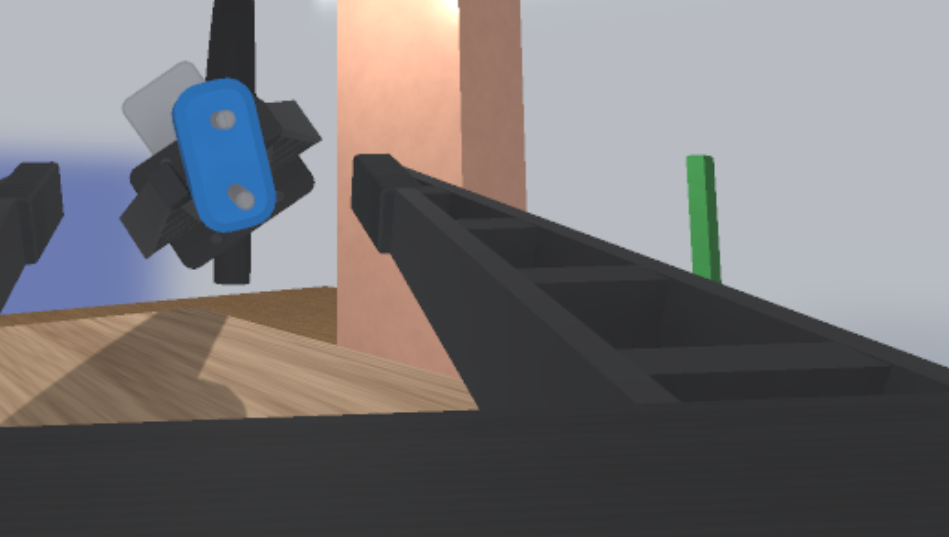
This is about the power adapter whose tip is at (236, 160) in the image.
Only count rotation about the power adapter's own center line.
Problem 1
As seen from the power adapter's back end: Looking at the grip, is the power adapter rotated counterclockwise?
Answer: yes
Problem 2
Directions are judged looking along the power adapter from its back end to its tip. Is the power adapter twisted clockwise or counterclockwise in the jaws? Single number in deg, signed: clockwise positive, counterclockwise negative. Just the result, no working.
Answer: -20.2
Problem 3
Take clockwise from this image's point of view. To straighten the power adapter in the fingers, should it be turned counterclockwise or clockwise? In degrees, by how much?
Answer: counterclockwise, 20.2°
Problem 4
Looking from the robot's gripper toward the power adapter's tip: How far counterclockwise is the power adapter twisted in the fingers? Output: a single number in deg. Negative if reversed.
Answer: +20.2
